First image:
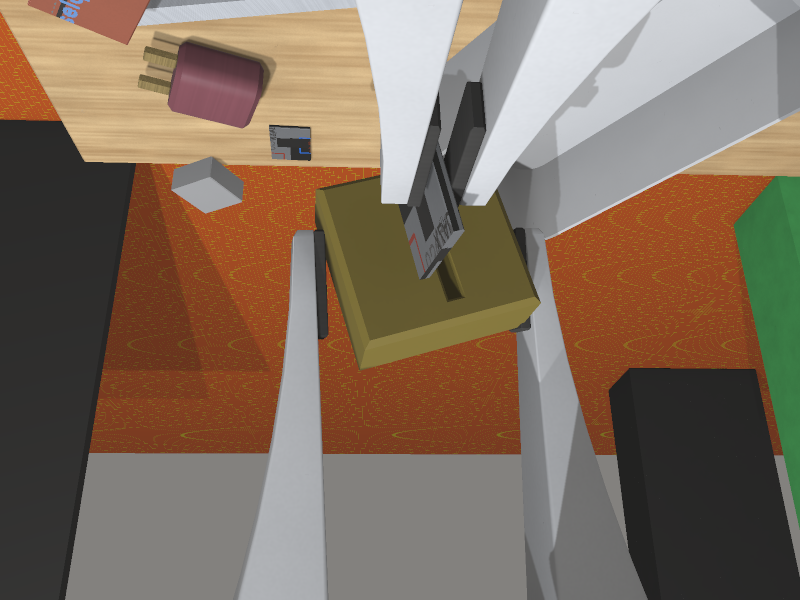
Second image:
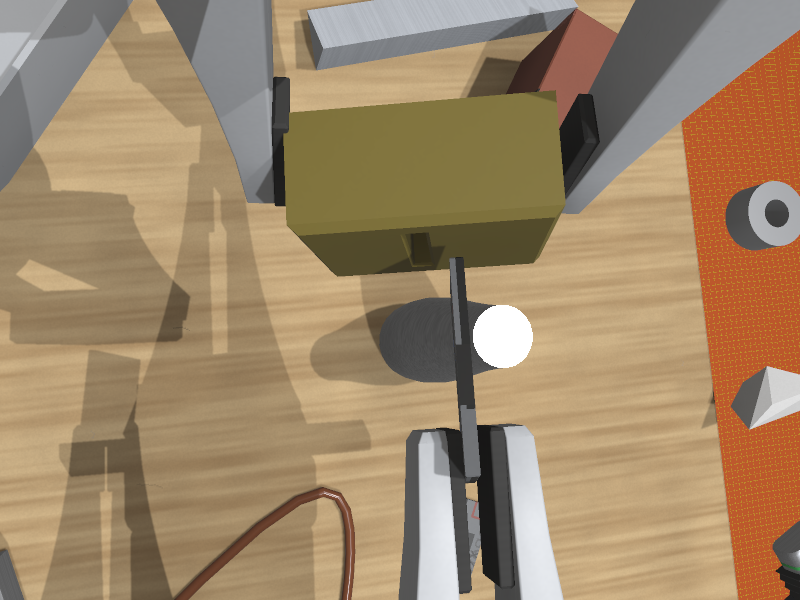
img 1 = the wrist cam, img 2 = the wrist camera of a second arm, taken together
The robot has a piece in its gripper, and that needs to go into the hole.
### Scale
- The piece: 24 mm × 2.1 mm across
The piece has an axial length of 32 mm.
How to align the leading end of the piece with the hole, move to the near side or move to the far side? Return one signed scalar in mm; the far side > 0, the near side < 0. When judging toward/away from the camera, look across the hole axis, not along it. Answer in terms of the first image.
-0.1
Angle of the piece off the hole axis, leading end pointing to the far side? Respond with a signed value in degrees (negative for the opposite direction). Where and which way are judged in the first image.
6.4
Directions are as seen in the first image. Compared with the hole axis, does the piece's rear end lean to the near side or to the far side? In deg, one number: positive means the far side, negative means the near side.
-6.4
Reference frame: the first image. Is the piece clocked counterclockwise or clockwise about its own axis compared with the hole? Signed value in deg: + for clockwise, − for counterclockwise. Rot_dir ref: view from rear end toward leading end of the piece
1.1
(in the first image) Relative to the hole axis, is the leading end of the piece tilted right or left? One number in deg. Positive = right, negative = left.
-3.8
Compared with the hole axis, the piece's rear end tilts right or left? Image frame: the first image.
Right
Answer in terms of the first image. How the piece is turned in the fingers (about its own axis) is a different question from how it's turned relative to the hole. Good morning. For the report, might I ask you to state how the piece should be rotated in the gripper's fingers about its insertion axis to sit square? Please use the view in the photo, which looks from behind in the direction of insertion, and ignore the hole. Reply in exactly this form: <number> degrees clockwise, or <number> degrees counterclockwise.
14.4 degrees clockwise
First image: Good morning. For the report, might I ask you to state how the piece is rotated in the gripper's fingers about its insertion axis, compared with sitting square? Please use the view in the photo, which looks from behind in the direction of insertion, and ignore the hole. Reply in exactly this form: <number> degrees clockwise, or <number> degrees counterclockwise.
14.4 degrees counterclockwise
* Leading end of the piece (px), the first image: x=408, y=223
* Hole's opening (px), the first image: x=436, y=243
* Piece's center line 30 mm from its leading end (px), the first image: x=436, y=167
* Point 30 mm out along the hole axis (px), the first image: x=464, y=173
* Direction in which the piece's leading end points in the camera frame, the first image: [-0.14, 0.21, 0.97]
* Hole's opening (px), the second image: x=419, y=251
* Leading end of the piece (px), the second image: x=456, y=280
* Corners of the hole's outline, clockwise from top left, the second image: x=404, y=234, x=425, y=233, x=432, y=265, x=415, y=266
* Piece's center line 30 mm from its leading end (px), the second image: x=470, y=466
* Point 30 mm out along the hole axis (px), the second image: x=430, y=441
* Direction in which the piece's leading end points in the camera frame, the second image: [-0.05, -0.96, 0.27]
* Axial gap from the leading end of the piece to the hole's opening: 4.4 mm
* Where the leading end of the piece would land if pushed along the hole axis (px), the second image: x=454, y=254
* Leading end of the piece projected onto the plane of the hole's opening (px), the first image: x=405, y=232
